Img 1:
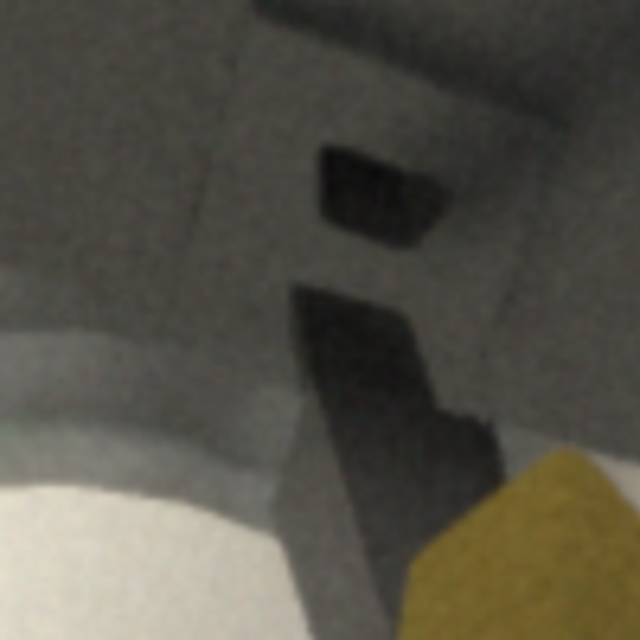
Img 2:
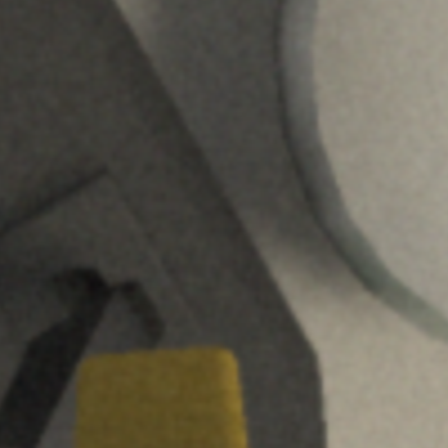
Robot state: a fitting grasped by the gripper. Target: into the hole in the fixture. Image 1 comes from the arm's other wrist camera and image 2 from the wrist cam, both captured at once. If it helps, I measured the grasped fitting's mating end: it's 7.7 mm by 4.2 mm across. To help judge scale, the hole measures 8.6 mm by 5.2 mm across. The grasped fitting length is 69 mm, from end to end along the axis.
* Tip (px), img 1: (341, 325)
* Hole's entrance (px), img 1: (377, 201)
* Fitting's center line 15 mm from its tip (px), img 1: (378, 455)
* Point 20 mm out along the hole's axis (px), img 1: (397, 348)
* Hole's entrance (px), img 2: (90, 303)
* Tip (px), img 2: (134, 312)
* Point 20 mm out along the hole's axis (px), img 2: (64, 383)
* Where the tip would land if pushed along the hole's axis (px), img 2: (141, 286)
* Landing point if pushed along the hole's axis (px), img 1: (336, 273)
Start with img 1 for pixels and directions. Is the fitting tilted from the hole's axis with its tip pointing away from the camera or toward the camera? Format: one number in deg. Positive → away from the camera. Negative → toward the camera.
-2
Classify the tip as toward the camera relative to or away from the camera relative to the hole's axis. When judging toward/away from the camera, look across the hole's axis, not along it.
Away
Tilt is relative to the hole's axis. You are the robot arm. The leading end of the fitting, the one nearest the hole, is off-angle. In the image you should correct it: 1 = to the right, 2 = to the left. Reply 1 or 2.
1
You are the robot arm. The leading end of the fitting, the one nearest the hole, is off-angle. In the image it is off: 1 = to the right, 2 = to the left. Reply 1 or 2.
2
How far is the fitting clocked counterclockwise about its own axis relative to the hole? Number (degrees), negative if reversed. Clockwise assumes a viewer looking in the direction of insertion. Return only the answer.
+1
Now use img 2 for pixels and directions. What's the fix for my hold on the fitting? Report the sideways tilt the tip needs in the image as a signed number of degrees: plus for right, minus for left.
-4°
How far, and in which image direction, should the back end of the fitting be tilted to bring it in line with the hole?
4° to the right
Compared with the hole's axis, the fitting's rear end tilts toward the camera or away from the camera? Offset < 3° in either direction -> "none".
Toward
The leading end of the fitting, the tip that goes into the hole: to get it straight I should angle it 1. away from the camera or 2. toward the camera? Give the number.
2
